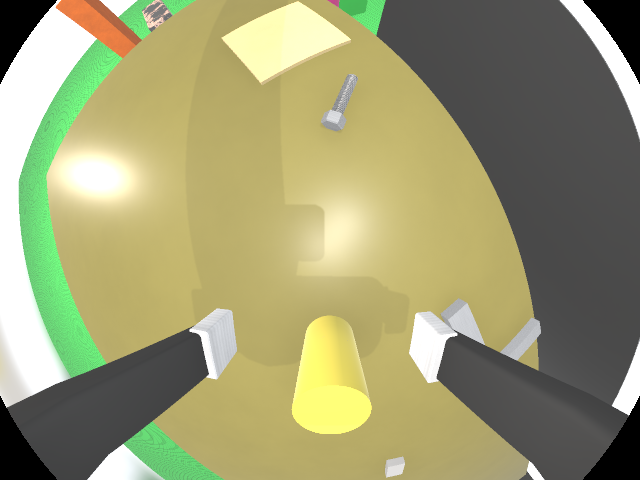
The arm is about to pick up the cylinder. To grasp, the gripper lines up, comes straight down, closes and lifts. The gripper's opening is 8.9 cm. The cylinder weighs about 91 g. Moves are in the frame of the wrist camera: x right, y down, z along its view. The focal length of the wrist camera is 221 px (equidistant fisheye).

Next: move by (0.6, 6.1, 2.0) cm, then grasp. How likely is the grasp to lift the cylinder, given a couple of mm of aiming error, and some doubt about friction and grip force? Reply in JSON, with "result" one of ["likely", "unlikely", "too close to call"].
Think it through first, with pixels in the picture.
Open fingertips: (265, 398) and (396, 398)
Their height above the table: 5.2 cm
Way in: clear.
The fingers overlap it by 3.2 cm from their tips.
They meet a corner or a slope.
That's too steep for friction to hold.
Answer: {"result": "unlikely"}

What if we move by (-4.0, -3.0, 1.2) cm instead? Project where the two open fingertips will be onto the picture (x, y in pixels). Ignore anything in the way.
(179, 267) and (332, 274)

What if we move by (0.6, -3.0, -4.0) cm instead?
(198, 292) and (479, 292)
